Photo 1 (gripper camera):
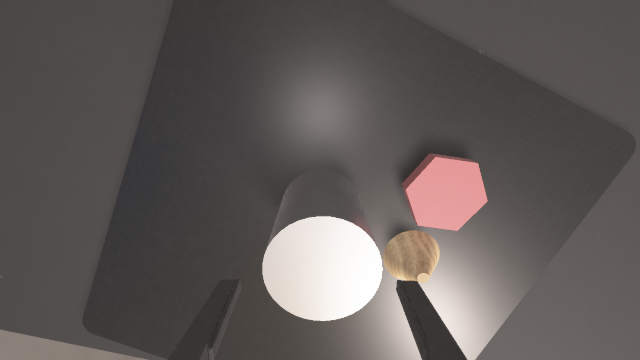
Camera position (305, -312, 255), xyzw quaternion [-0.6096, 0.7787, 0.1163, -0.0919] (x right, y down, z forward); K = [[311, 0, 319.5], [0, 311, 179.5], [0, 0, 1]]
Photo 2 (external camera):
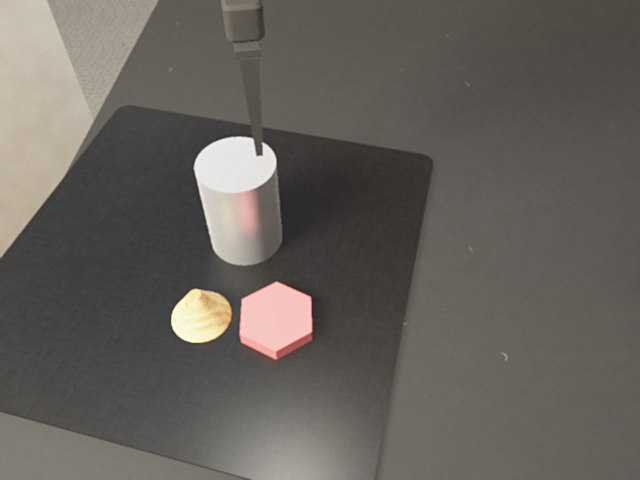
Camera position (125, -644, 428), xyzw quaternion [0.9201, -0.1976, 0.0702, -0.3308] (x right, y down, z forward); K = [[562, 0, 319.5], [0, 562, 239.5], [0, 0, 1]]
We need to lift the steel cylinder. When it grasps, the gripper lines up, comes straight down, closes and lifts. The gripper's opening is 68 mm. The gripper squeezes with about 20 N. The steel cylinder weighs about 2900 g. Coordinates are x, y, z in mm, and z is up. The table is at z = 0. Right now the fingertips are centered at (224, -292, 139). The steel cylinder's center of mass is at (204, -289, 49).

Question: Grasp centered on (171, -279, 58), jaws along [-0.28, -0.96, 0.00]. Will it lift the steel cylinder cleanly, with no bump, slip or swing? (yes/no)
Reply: no
